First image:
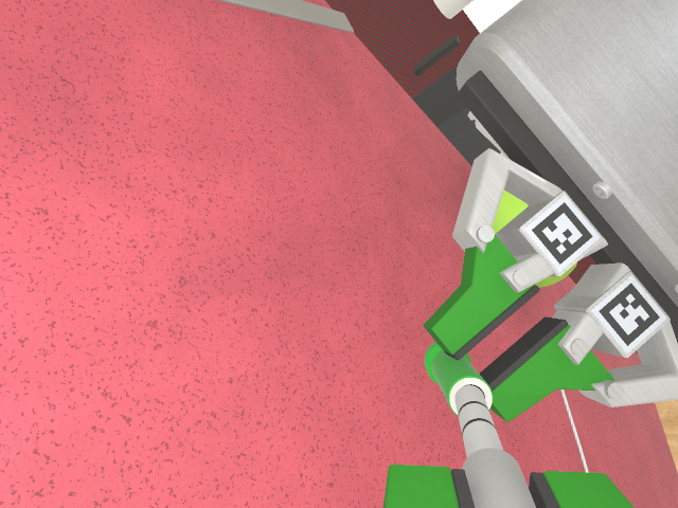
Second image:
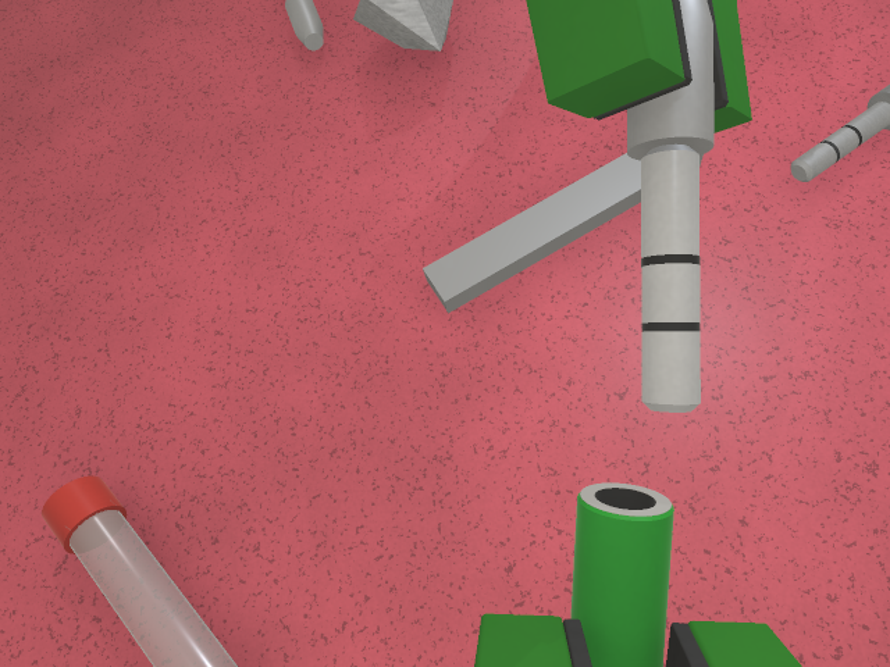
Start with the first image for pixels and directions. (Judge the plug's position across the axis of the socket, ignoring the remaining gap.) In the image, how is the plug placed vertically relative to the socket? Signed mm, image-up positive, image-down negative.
+3.7 mm
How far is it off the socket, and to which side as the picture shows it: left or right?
2.6 mm to the left
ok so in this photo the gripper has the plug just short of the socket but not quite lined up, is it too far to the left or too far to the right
too far to the left
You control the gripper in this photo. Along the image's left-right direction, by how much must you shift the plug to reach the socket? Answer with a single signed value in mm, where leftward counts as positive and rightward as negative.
-2.6 mm
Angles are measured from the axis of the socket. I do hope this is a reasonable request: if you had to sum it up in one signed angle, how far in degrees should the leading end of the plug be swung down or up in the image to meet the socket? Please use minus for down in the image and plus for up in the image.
-6°
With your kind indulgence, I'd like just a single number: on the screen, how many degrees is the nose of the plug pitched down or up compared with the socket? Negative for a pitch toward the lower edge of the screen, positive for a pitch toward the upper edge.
+6°
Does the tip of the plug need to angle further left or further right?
Further left
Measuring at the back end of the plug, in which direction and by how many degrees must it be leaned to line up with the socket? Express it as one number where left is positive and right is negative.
-5°
